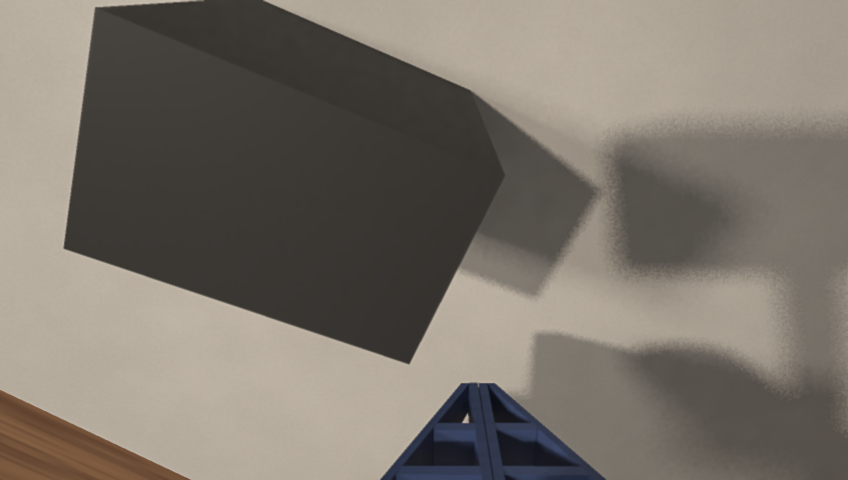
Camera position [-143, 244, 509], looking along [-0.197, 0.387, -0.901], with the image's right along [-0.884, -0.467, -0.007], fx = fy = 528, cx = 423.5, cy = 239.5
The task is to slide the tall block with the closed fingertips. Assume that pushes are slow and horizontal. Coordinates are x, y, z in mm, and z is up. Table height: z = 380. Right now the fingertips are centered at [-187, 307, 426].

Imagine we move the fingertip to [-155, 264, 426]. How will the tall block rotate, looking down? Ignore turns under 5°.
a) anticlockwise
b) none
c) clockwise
a

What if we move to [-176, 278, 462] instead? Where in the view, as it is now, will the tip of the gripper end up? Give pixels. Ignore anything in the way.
[547, 411]

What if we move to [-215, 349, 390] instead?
[474, 443]

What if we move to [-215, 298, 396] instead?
[576, 332]

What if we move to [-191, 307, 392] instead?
[477, 311]

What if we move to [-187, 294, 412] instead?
[497, 313]

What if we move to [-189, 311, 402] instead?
[466, 345]
